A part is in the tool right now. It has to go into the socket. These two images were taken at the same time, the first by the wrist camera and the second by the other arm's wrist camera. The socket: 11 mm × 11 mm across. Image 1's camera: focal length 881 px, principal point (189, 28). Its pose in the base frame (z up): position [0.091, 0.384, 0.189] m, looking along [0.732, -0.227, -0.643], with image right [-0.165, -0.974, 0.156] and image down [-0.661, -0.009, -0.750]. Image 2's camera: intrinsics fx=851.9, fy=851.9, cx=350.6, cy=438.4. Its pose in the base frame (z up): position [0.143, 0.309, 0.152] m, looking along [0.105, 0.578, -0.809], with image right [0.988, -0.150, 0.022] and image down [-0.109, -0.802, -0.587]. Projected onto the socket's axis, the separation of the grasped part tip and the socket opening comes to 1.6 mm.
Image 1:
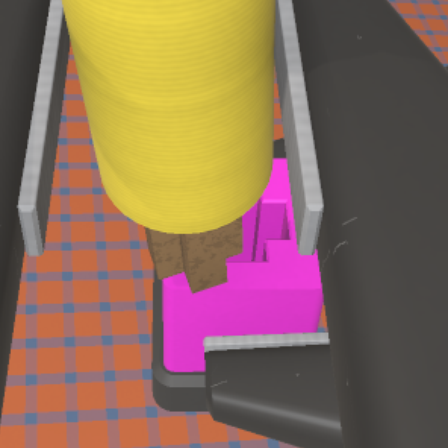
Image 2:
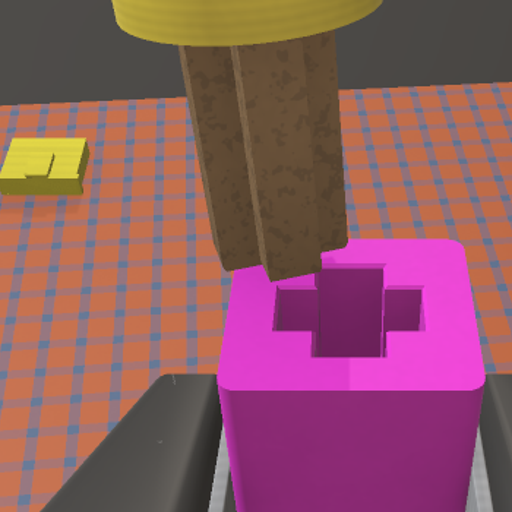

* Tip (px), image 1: (195, 252)
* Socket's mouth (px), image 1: (241, 219)
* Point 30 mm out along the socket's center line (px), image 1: (258, 31)
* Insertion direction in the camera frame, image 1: [-0.01, 0.74, 0.67]
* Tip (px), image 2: (280, 248)
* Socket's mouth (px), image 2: (351, 307)
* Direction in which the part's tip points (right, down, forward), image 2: [0.06, 0.75, 0.66]
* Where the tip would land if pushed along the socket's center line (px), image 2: (282, 265)
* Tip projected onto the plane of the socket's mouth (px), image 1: (195, 260)
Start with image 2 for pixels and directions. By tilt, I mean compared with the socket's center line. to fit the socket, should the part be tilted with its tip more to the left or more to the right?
left
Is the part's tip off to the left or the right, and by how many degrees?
The right, 3°
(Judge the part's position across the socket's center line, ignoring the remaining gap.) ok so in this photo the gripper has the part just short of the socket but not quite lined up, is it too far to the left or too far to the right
too far to the left
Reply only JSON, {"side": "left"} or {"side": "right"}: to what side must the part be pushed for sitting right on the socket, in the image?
{"side": "right"}
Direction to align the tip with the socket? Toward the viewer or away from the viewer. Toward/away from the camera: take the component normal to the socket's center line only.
Toward
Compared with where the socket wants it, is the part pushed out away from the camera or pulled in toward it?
Pushed out
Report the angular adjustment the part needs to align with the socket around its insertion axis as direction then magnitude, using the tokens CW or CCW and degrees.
CW 17
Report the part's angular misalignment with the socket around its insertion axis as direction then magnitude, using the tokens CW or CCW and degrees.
CCW 17
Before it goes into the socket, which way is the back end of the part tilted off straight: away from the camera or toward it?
The back end is tilted 4° away from the camera.
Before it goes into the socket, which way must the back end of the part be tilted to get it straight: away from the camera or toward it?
The back end must be tilted 4° toward the camera.
